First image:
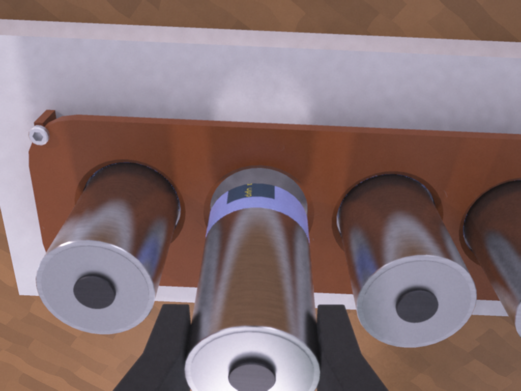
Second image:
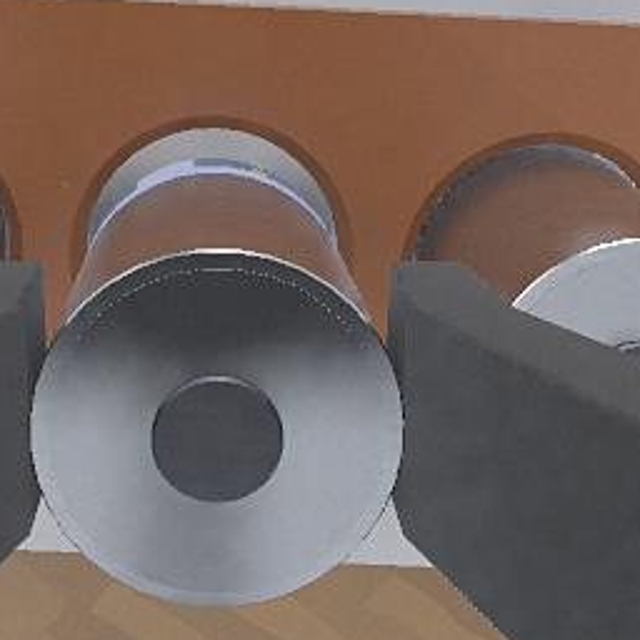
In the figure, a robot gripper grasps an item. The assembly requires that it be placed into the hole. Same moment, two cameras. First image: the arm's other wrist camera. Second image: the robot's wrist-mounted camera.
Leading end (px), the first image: [257, 224]
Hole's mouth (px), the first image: [258, 215]
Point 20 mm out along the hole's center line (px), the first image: [257, 247]
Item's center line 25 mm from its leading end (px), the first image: [256, 275]
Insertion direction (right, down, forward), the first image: [0.02, -0.49, 0.87]
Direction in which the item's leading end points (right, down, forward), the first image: [0.02, -0.55, 0.83]
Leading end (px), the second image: [212, 286]
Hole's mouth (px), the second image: [211, 259]
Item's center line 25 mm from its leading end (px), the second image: [213, 334]
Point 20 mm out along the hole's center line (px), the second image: [211, 303]
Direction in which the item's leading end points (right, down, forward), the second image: [-0.01, -0.29, 0.96]
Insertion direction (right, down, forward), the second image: [0.00, -0.36, 0.93]
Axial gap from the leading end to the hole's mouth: 8.4 mm
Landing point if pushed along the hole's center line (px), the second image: [212, 268]
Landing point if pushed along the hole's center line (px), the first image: [258, 211]
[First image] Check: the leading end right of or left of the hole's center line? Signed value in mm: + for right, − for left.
-0.1
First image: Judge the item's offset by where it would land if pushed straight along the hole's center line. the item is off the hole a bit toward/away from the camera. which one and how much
toward, 1.3 mm
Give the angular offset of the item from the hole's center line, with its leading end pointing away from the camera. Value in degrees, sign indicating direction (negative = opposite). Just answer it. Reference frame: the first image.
-4
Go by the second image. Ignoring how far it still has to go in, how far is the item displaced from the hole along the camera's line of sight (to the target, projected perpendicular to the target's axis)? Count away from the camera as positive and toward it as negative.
+1.3 mm
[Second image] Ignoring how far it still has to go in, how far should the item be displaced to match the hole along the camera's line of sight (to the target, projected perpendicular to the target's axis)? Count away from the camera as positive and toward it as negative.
-1.3 mm
